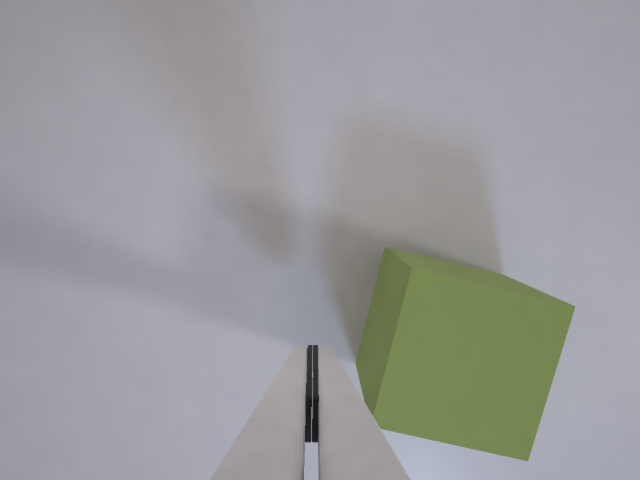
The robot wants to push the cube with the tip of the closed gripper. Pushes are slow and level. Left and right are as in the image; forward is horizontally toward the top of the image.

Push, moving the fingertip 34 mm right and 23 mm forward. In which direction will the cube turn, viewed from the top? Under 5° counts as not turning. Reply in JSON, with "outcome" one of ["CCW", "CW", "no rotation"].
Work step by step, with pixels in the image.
The push goes from [312, 361] to [407, 298].
In the image, it goes mostly right.
The center of mass is at [446, 339]. Projected to the push's height, it's at [455, 349].
The push's line passes above the center of mass.
Pushing right, above the center of mass, turns it clockwise.
Answer: {"outcome": "CW"}

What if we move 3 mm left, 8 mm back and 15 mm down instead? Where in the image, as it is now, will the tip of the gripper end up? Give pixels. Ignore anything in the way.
[305, 366]

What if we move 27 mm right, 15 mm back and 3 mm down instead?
[386, 396]

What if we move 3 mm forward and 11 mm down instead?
[312, 343]

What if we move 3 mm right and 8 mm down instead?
[321, 353]
